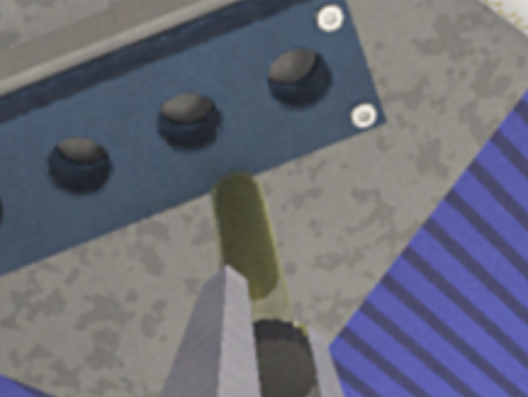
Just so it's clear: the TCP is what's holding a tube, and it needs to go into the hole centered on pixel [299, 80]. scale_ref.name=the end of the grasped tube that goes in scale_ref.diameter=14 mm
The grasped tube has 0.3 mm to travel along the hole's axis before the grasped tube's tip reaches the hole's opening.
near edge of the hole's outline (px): (290, 51)

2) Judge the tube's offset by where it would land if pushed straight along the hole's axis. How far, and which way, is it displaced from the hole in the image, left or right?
24.3 mm left

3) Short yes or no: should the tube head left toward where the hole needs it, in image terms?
No
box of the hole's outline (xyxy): [268, 50, 330, 109]

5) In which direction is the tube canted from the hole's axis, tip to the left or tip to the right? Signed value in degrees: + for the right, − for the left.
1

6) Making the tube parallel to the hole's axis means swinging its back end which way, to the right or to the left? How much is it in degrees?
right, 1°

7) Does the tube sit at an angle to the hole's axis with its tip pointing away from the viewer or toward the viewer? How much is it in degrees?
toward, 1°
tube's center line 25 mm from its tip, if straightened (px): (247, 241)
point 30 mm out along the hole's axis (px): (322, 126)
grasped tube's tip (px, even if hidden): (236, 192)
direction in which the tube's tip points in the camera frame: [-0.14, -0.39, 0.91]
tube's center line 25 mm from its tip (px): (245, 243)
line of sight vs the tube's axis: 29°

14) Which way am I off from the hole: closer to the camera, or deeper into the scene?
Deeper into the scene.

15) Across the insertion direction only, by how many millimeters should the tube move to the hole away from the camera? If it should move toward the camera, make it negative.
-24.1 mm
